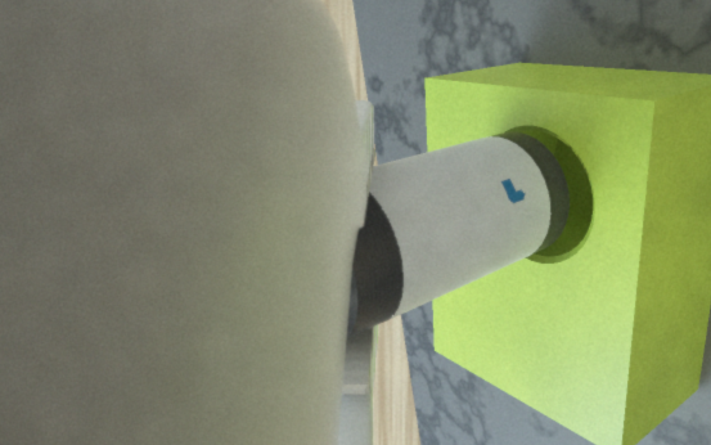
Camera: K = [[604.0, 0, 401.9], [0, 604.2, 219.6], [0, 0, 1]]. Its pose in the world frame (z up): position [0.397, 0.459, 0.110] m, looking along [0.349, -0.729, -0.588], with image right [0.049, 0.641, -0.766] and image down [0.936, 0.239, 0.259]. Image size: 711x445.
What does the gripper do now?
Move the held object 1.5 mm down in the image and 1.1 mm toward the camera. Then guide it straight in.
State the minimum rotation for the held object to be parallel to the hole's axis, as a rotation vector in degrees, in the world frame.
[0, 0, 0]
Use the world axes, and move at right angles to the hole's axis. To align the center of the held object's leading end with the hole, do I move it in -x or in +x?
+x
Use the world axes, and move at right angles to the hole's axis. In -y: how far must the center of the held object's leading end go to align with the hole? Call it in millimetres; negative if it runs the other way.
-1.7
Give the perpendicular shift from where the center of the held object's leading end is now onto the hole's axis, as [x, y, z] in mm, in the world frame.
[0.8, 1.7, 0.0]
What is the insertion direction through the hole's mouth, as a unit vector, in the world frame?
[0.00, 0.00, -1.00]
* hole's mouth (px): [533, 196]
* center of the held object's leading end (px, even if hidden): [525, 190]
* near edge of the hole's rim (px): [584, 177]
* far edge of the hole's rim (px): [490, 211]
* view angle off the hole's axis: 41.7 degrees
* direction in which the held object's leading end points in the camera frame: [0.77, -0.26, 0.59]
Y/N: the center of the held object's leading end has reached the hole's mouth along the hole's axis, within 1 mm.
yes
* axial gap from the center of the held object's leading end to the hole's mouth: 0.1 mm
